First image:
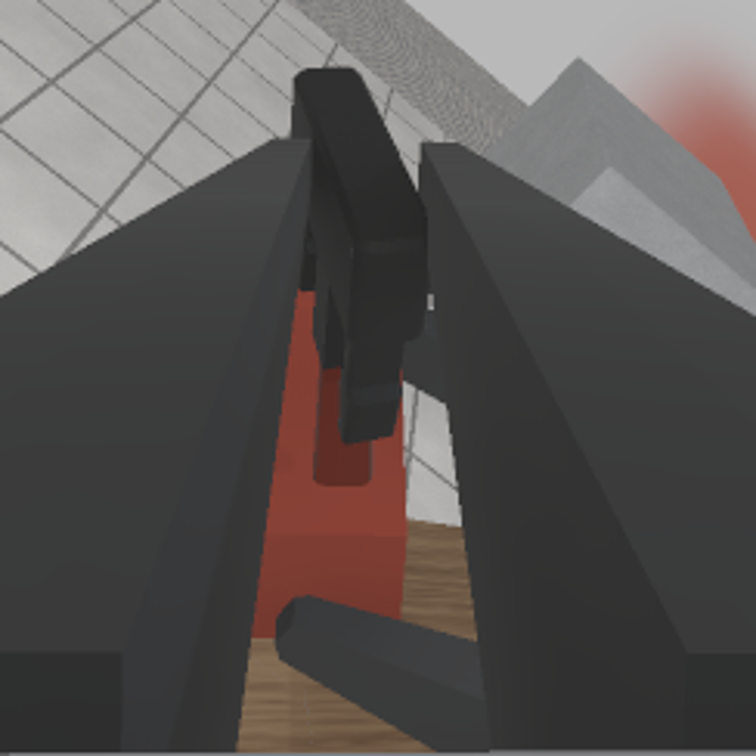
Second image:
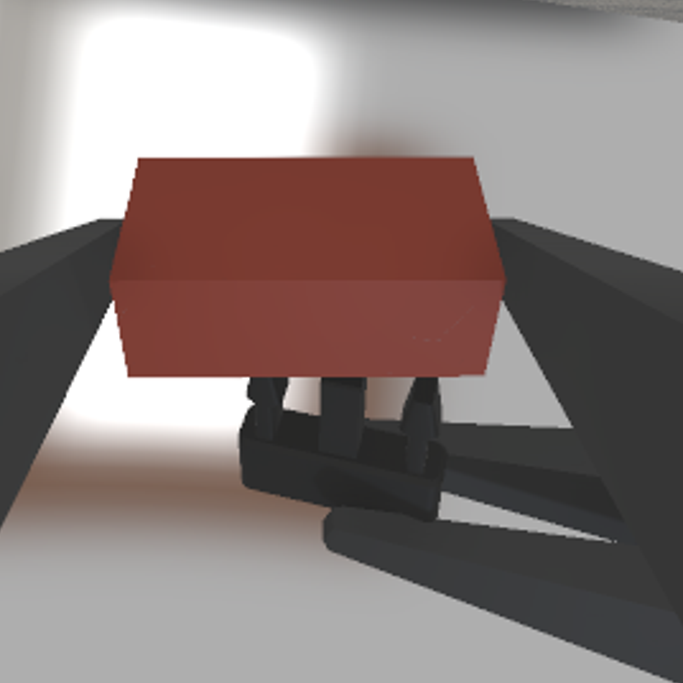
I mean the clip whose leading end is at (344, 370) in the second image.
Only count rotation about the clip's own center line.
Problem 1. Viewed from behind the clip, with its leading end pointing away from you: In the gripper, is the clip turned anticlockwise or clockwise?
anticlockwise
